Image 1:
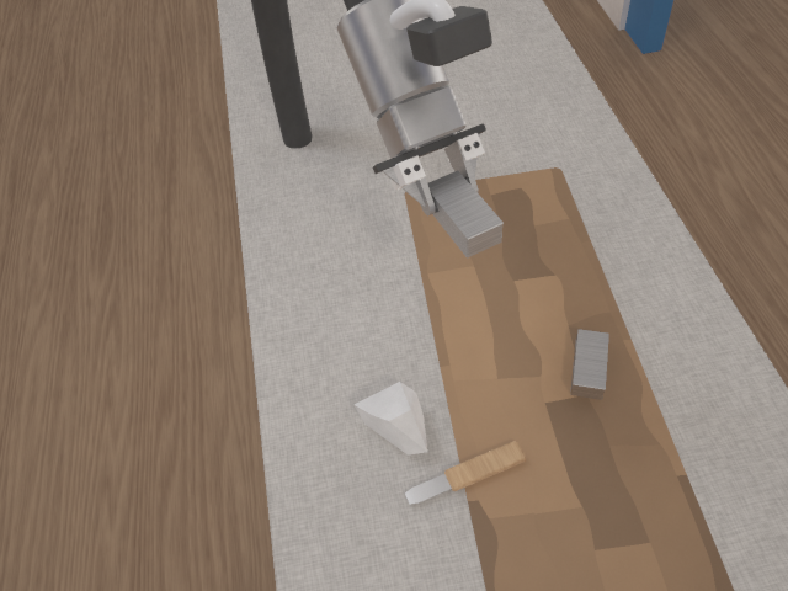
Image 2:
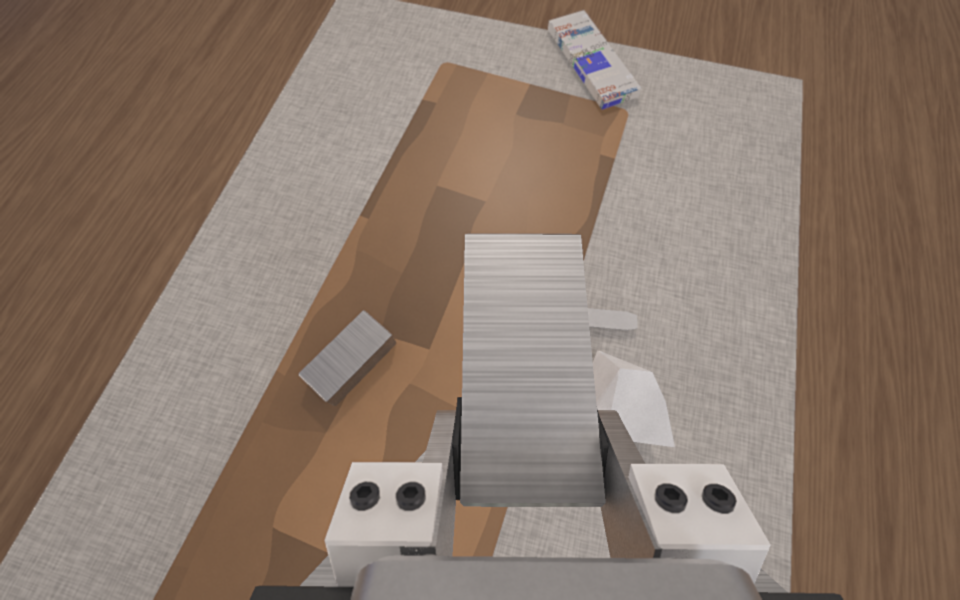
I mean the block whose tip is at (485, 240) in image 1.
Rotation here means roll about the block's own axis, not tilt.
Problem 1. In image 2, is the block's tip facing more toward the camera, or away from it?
Away
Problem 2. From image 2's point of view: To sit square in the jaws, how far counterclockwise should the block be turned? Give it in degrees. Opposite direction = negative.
2
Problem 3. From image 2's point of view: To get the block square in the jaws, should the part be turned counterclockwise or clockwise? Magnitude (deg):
Counterclockwise, 2 degrees
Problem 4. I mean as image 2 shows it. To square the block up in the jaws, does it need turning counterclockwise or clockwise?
Counterclockwise
